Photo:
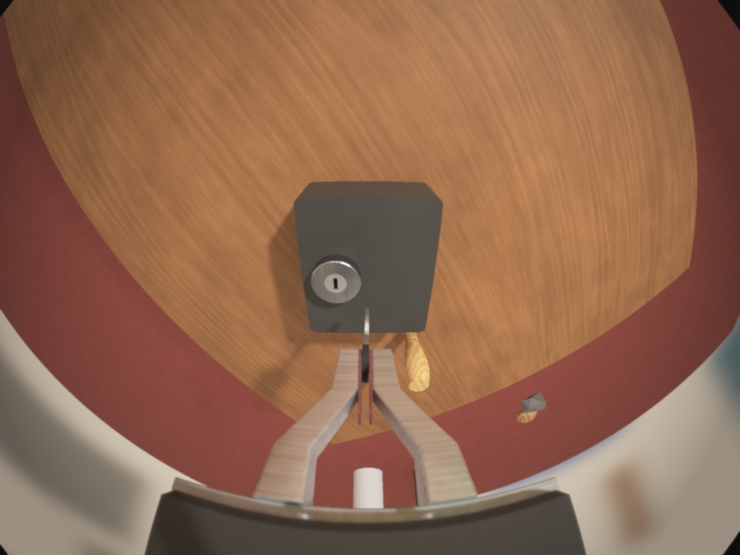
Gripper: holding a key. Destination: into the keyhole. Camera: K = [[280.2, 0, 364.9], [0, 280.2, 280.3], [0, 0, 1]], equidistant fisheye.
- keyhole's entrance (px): (335, 283)
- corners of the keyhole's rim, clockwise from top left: (333, 278), (337, 278), (337, 289), (333, 289)
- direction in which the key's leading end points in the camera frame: [0.03, -0.53, 0.85]
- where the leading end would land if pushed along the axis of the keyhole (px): (367, 296)

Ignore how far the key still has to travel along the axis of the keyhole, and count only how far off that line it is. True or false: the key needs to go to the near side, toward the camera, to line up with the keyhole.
True

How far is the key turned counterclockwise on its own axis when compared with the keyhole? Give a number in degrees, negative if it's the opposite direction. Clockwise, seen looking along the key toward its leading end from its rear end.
0

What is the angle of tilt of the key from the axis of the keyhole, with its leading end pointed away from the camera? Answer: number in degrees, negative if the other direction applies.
0
